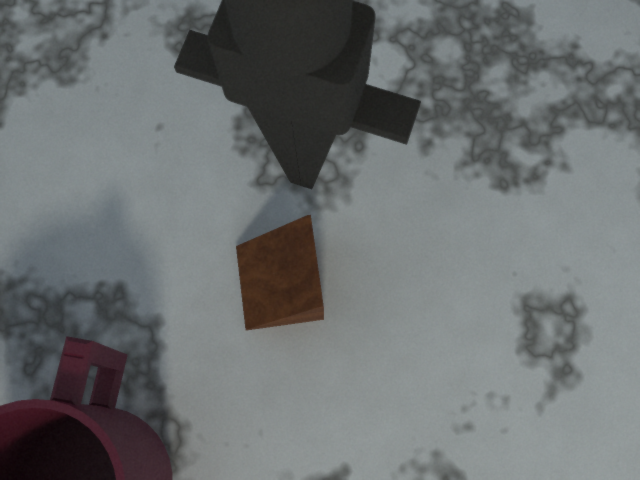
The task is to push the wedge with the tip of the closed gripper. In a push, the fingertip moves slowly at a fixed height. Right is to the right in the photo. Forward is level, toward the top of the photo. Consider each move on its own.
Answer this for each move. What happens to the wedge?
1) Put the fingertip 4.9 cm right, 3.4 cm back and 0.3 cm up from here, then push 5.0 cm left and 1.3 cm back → It slides, and turns counterclockwise by about 20° (seen from above).
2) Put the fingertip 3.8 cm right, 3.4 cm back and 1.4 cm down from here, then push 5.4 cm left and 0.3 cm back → It slides, and turns counterclockwise by about 50° (seen from above).
